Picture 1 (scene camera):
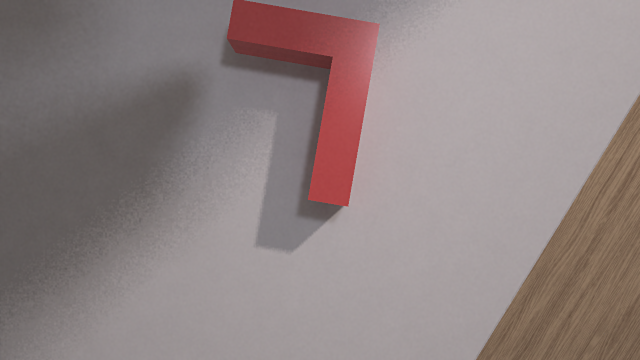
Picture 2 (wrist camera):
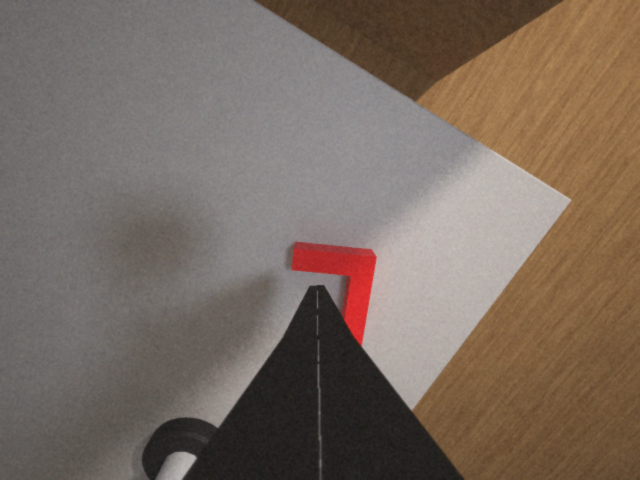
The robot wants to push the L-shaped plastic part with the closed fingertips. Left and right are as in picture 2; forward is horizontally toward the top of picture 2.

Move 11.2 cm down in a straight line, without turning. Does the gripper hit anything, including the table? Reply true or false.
true
